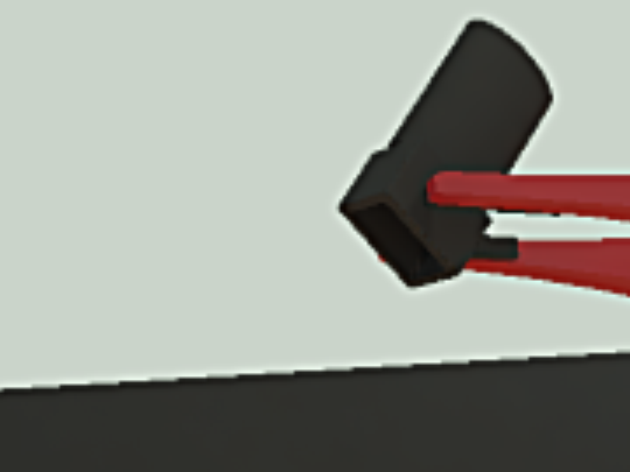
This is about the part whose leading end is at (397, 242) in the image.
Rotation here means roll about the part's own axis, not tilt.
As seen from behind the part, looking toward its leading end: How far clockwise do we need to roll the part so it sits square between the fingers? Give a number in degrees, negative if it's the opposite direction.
22

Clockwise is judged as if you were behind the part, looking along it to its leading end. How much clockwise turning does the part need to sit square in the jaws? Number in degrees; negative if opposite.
22
